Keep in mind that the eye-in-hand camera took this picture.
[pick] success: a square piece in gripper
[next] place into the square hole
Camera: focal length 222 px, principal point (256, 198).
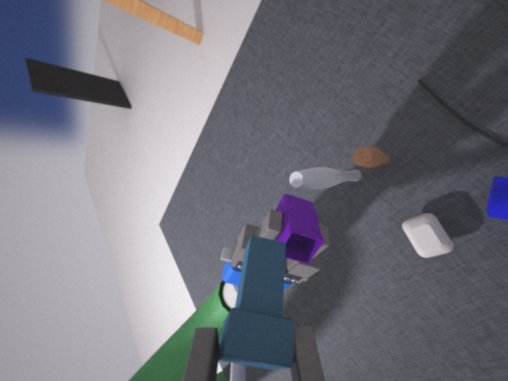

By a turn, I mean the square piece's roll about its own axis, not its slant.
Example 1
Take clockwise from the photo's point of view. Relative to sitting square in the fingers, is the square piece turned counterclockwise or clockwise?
Clockwise
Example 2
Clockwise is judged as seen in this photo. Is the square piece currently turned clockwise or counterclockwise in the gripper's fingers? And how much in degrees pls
Clockwise, 13°
